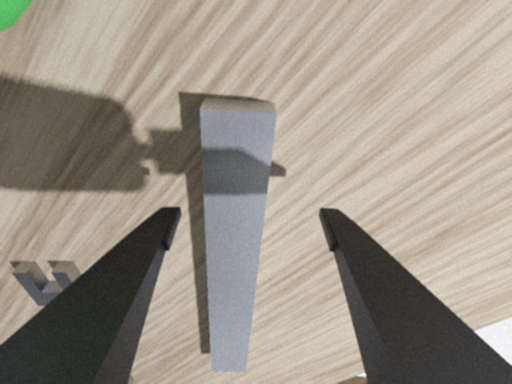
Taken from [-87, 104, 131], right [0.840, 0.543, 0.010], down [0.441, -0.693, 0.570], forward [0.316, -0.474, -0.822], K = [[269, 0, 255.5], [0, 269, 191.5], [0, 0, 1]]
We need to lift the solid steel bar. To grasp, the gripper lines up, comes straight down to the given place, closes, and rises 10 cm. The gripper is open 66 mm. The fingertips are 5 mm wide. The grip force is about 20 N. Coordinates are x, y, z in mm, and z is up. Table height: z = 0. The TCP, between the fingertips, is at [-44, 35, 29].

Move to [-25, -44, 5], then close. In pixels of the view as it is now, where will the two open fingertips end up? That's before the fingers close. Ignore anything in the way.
[167, 274] and [259, 274]

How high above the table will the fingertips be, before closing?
5 mm

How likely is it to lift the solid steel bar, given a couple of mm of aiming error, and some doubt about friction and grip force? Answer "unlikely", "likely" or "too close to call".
likely
